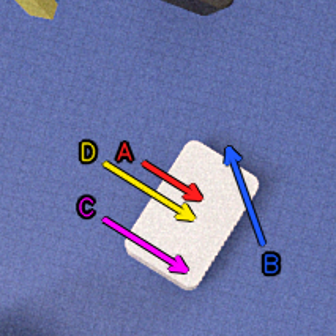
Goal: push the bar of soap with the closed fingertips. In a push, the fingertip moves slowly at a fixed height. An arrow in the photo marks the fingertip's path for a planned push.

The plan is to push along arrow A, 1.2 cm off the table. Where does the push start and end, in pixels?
From (144, 163) to (199, 198)

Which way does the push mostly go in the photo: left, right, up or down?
right

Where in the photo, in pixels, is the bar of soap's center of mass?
(191, 216)

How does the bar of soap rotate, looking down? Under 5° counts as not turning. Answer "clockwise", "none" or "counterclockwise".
clockwise
